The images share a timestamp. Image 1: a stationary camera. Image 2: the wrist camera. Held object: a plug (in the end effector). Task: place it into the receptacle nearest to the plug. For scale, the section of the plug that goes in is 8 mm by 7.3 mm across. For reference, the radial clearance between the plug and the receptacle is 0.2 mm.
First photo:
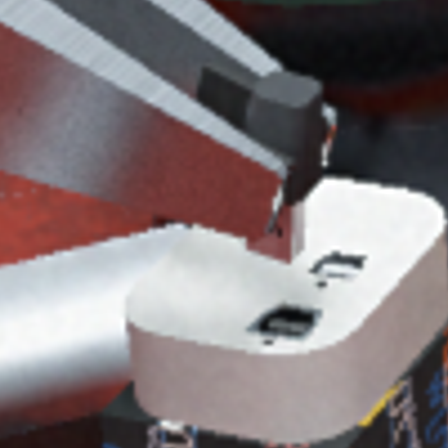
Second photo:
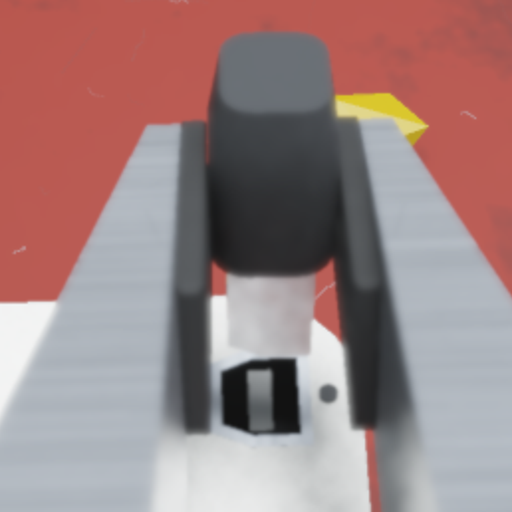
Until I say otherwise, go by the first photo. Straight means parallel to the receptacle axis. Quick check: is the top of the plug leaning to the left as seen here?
No.

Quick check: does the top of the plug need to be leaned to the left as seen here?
Yes.

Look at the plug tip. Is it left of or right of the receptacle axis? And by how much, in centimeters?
left, 0.01 cm

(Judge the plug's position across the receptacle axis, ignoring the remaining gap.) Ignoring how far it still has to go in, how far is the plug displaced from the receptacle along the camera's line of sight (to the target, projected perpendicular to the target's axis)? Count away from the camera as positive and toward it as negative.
-0.9 mm

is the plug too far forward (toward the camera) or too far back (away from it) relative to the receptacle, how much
too far forward, 0.9 mm

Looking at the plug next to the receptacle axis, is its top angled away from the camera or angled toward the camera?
toward

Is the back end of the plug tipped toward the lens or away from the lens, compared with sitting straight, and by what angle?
Toward the lens, 7°
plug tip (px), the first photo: (278, 246)
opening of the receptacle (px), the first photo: (287, 321)
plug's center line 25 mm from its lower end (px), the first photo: (285, 113)
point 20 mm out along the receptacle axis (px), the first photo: (274, 211)
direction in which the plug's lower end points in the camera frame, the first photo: [-0.04, 0.84, 0.54]
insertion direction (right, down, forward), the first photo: [0.11, 0.89, 0.44]
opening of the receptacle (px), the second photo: (260, 396)
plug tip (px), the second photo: (267, 322)
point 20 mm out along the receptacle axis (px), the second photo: (257, 293)
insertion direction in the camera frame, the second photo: [0.02, 0.55, 0.84]
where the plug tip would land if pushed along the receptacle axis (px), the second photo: (268, 393)
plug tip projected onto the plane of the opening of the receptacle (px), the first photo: (287, 324)

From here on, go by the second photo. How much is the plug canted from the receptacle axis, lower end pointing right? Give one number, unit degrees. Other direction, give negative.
-2

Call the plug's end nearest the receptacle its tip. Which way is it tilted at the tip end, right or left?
left
